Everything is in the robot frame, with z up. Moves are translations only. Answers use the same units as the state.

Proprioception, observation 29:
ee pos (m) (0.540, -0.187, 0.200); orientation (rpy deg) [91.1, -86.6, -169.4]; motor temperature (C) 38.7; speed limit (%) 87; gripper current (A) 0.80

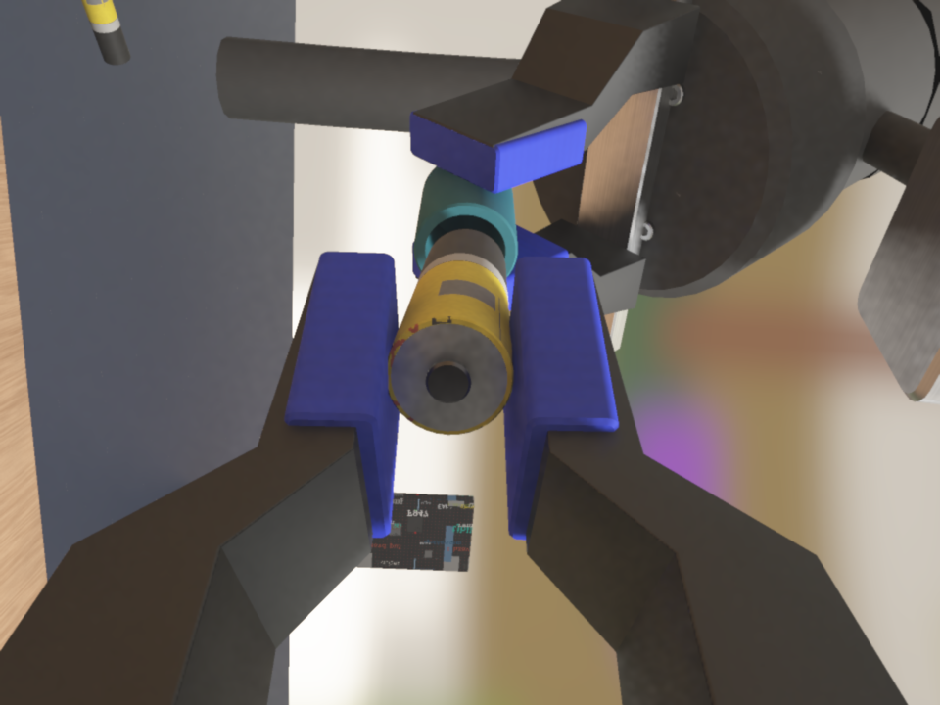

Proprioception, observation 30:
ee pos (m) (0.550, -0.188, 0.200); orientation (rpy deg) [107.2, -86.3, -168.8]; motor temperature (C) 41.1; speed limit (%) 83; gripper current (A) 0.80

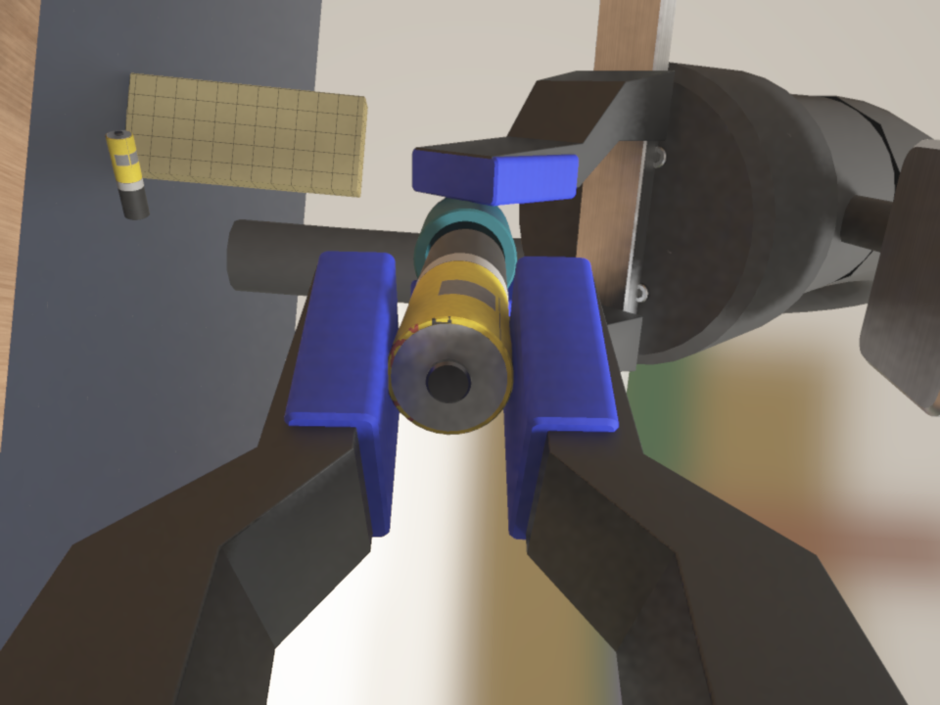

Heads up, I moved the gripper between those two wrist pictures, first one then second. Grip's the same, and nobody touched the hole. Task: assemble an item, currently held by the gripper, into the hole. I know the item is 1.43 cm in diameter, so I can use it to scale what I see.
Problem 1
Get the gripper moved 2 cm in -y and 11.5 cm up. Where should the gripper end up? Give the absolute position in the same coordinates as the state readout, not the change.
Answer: (0.550, -0.208, 0.315)

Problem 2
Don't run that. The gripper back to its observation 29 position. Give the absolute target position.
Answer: (0.540, -0.187, 0.200)
